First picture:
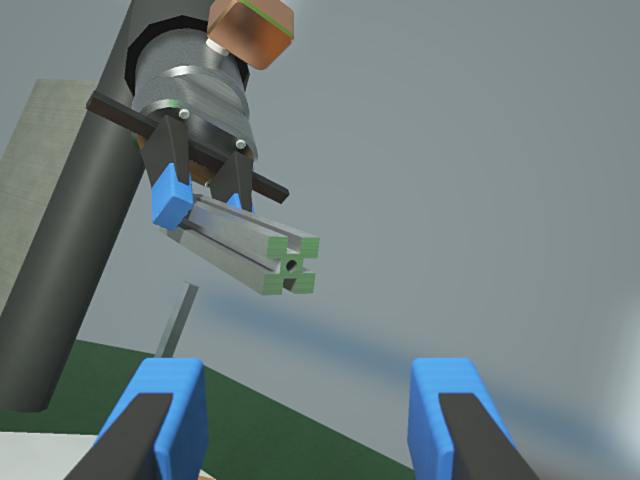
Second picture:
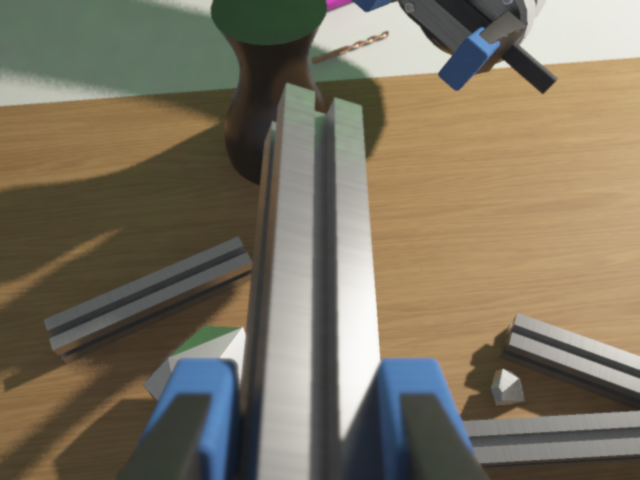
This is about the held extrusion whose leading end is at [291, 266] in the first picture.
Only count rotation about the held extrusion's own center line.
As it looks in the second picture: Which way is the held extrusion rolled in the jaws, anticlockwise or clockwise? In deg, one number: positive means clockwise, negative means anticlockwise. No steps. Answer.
20
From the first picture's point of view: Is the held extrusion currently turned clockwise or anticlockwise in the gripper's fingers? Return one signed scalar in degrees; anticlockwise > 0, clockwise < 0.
20
